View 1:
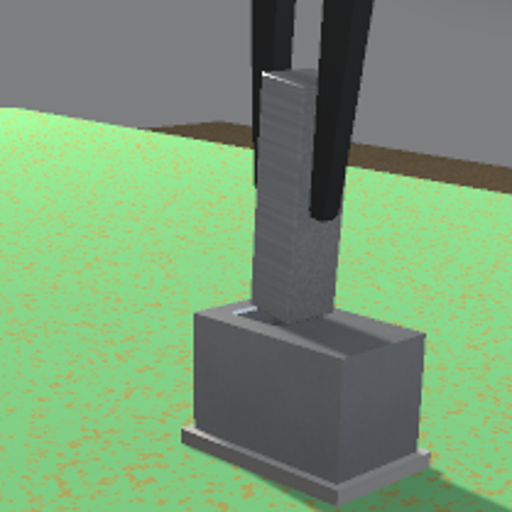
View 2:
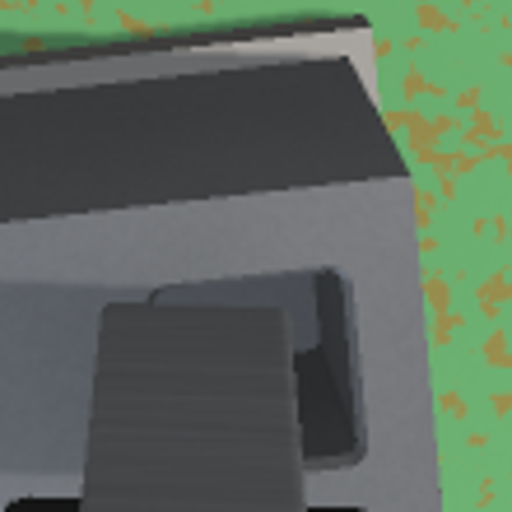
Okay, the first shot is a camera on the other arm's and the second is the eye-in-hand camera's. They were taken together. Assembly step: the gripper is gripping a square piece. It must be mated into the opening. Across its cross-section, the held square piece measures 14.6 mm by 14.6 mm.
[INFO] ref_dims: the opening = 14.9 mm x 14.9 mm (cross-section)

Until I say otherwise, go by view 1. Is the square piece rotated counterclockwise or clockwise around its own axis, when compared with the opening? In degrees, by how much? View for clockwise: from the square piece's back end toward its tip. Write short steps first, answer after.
Across its tip, its midline runs from (268,314) to (315,302)
Matched to the opening, that would run from (270,315) to (312,301)
So it's rolled about 6° clockwise
Final answer: Clockwise, 6°

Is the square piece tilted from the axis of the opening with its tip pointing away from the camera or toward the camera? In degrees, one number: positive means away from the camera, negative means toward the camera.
+6

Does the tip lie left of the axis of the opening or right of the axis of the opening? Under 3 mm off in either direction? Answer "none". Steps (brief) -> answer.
Tip at (291,308), opening at (276,313)
Gap along the axis ≈ 2.4 mm
Pushed straight in, it lands at (291,318)
Its miss has a component of 15.6 px right
Scale that way ≈ 4.17 px/mm
Offset = 15.6 / 4.17 = 3.7 mm
Final answer: Right

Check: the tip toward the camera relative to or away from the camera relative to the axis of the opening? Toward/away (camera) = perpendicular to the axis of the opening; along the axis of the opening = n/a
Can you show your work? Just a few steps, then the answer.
View 1: tip at (291,308), opening at (276,313)
View 2: tip at (194,397), opening at (257,376)
Let g be the gap along the axis, d the offset away from view 1's camera, and s the offset to the right in view 1
s ≈ 3.7 mm
In view 1 it looks 1.3 mm out along the axis: 0.96 g + 0.27 d = 1.3
In view 2 it looks 0.1 mm out along the axis: 0.43 g + 0.76 d + 0.49 s = 0.1
Solving: g = 2.4 mm, d = -3.6 mm
Final answer: Toward

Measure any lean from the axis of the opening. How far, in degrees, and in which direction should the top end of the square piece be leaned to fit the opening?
2° to the left

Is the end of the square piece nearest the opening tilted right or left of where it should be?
left
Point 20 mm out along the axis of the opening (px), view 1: (277,230)
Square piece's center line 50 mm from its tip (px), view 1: (307,91)
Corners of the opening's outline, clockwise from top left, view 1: (232,312), (275,301), (319,314), (276,325)
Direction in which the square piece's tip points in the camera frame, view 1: [-0.09, 0.85, 0.51]
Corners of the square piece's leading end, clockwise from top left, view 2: (101,300), (289,306), (287,493), (99,487)
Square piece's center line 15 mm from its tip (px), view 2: (193,483)
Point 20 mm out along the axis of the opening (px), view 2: (294,501)
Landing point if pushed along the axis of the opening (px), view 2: (191,383)

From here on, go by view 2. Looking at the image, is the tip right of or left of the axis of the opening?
Left
